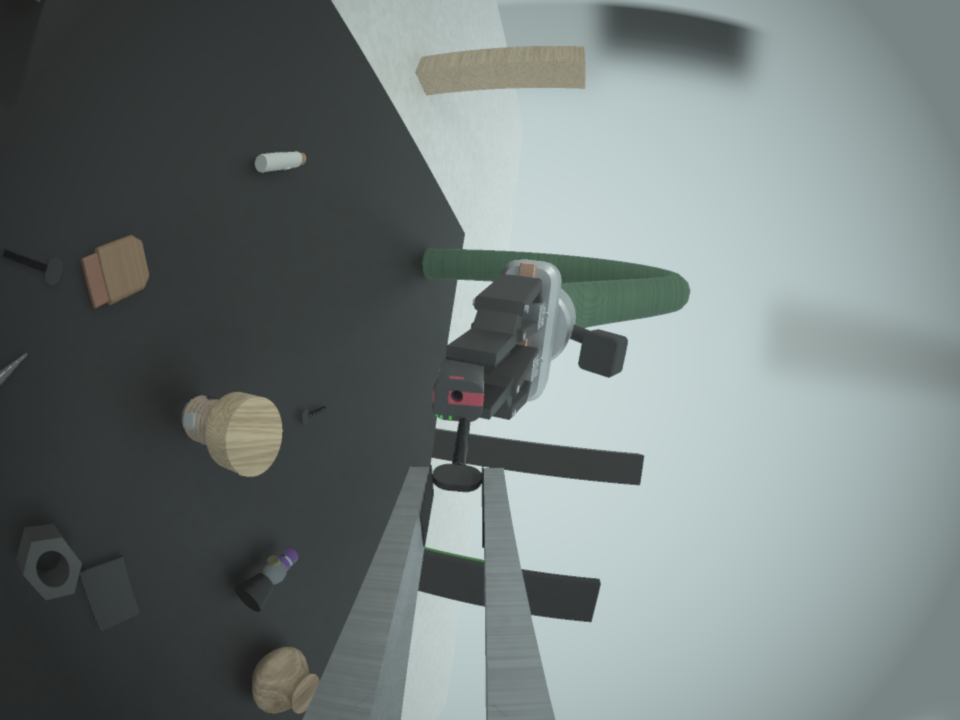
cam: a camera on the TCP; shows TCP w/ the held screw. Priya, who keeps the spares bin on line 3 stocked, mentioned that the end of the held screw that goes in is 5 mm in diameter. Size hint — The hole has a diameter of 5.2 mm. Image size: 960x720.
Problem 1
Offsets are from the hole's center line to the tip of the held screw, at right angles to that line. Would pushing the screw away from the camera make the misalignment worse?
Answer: Yes
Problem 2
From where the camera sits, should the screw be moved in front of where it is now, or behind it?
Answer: in front
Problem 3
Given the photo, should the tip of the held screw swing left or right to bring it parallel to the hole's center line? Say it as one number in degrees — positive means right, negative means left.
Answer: -1
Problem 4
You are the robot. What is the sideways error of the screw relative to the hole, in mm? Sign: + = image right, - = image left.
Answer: +4.4 mm
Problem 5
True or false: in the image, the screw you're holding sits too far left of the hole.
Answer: False
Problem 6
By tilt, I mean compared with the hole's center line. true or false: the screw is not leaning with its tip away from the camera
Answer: true
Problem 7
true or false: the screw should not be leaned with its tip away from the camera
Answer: false
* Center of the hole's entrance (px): (456, 396)
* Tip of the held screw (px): (464, 422)
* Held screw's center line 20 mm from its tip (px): (461, 448)
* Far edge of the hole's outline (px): (456, 402)
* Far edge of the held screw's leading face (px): (463, 427)
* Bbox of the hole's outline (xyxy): [450, 390, 463, 402]
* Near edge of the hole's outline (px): (457, 390)
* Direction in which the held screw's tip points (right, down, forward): [0.03, -0.33, 0.94]
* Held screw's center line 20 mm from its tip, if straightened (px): (462, 447)
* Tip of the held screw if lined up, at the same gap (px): (456, 400)
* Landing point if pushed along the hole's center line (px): (464, 417)
